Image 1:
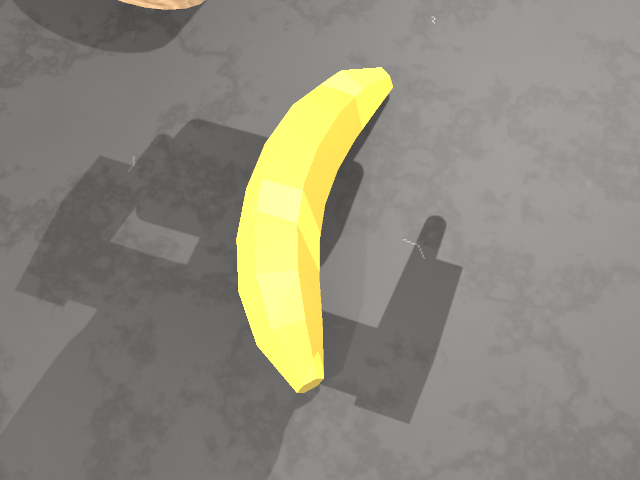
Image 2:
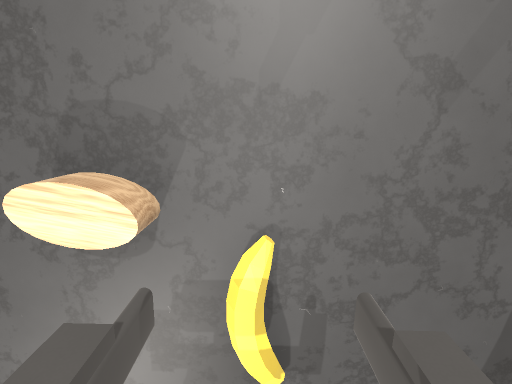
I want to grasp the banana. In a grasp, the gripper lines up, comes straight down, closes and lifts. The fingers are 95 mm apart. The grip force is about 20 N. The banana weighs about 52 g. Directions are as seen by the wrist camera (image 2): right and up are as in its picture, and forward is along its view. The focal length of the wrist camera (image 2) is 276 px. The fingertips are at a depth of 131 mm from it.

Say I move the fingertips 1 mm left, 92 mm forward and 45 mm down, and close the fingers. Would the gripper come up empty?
No

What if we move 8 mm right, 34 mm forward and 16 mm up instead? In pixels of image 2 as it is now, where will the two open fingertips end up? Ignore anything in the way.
(188, 257) and (346, 260)

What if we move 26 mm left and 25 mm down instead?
(100, 360) and (299, 364)

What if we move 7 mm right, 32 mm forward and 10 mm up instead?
(186, 268) and (346, 272)

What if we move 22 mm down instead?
(154, 354) and (354, 358)

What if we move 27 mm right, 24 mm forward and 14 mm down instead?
(218, 314) and (387, 318)

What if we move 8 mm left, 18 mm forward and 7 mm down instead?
(151, 305) and (326, 309)

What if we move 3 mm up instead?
(154, 300) and (354, 304)
